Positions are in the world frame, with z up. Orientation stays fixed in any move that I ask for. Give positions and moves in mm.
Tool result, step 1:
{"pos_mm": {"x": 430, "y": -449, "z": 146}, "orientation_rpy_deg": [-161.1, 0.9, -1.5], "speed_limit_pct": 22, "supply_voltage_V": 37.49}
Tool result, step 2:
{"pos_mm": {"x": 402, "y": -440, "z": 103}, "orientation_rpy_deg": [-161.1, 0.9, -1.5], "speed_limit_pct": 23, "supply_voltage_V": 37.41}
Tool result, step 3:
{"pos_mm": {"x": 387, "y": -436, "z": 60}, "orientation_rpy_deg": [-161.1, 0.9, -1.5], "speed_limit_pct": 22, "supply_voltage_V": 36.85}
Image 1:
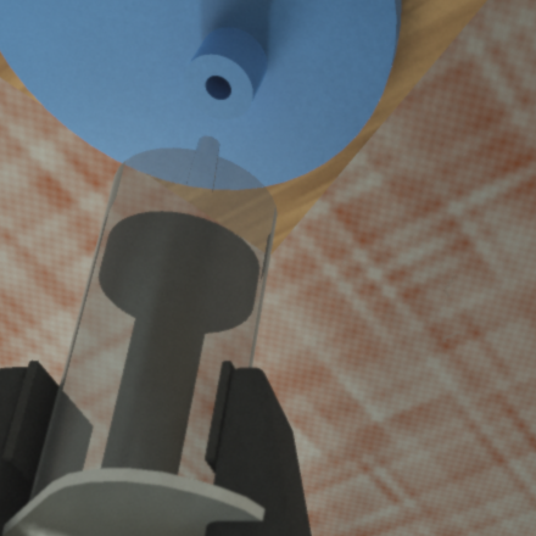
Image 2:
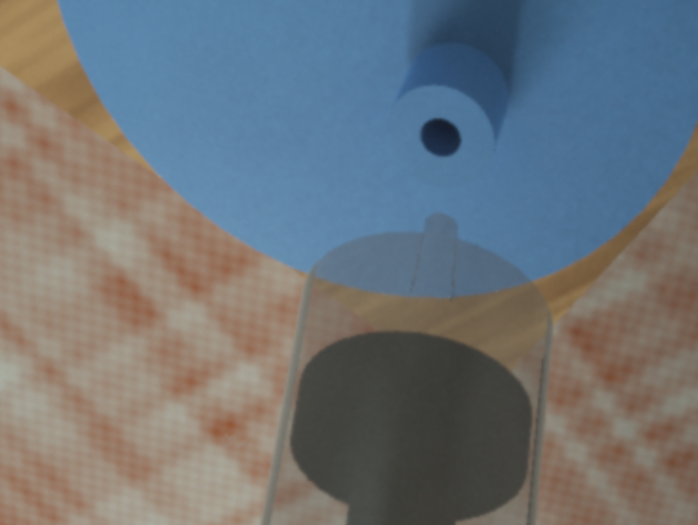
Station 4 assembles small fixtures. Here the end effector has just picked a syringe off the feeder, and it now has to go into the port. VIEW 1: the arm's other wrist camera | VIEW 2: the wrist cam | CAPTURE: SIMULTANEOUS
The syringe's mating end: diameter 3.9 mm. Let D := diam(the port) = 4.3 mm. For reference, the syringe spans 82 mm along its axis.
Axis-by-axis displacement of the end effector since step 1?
{"x": -43, "y": 13, "z": -86}
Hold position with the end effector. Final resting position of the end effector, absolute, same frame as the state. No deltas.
{"x": 387, "y": -436, "z": 60}
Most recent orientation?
[-161.1, 0.9, -1.5]
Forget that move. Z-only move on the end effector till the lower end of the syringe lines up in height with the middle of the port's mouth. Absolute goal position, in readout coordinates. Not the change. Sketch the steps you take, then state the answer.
Now at {"x": 387, "y": -436, "z": 60}
Move by {"x": 0, "y": 0, "z": -17}
x: 387 + 0 = 387
y: -436 + 0 = -436
z: 60 - 17 = 43
Answer: {"x": 387, "y": -436, "z": 43}
